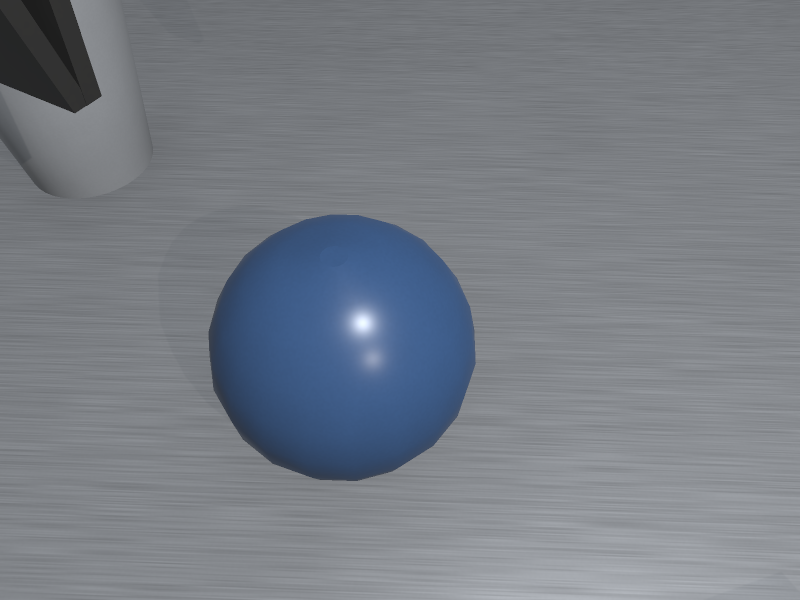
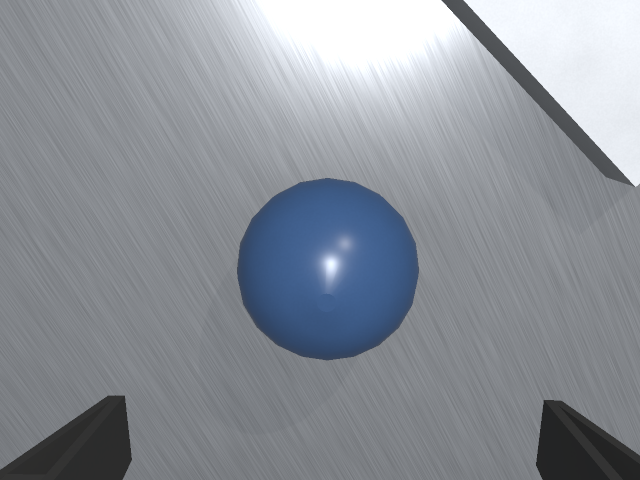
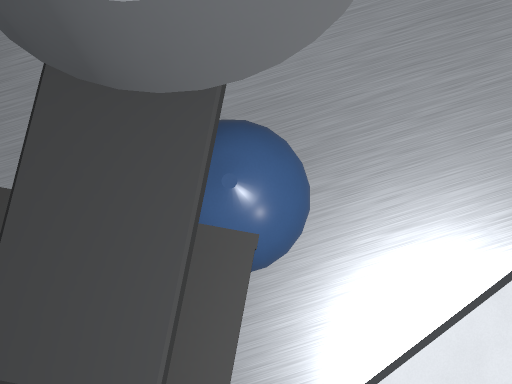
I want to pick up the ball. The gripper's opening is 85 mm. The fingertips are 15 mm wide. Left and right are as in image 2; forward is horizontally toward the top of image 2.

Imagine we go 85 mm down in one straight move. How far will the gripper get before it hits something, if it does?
All the way
